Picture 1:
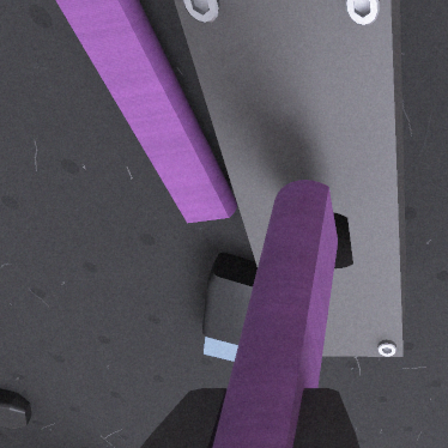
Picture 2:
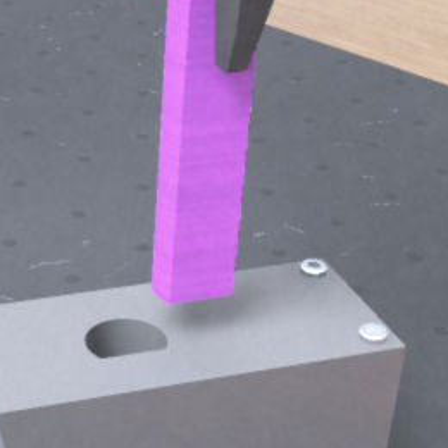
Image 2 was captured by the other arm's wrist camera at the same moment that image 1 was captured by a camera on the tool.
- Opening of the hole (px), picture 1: (331,241)
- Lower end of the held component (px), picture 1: (312,215)
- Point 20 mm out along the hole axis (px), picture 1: (323,291)
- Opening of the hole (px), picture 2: (126,340)
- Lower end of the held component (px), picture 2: (192,287)
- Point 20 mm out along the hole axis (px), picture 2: (129,265)
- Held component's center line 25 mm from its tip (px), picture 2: (199,189)
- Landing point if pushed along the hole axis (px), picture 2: (189,327)
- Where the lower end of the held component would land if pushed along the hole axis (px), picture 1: (317,188)

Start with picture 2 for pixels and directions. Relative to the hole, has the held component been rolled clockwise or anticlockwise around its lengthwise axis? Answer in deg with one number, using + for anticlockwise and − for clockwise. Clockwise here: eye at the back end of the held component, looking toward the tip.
0.8

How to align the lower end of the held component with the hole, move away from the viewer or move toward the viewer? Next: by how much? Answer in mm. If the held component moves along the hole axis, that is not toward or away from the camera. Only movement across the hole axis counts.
7.3 mm toward

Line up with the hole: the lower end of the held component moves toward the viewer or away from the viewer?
Toward

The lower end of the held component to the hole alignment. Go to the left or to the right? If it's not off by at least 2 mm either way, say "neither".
Left

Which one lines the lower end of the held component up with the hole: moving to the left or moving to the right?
Left

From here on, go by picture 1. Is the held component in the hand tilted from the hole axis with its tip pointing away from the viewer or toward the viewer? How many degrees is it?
0.0 degrees

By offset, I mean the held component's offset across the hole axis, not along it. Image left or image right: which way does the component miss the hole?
Image left

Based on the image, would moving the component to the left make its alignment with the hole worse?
Yes
